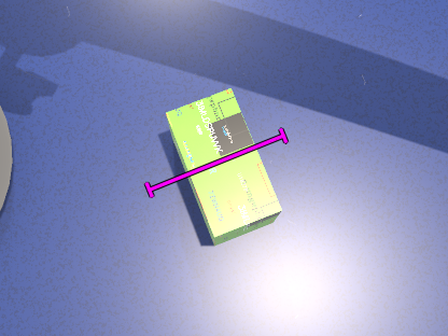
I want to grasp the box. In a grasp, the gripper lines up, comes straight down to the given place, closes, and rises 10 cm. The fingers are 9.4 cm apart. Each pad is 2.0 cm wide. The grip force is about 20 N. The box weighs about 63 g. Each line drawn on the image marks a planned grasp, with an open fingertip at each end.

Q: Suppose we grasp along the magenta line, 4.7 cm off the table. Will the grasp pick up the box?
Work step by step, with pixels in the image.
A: Open fingertips: [149, 189] and [283, 135]
Way in: clear.
The fingers overlap it by 2.2 cm from their tips.
Width at the pads: 4.3 cm
Once gripped, the pads press on it head-on.
Weight: about 63 g
Center of mass: [222, 171], 0.4 cm horizontally from the middle of where it's gripped
The pads can hold that.
Answer: Yes
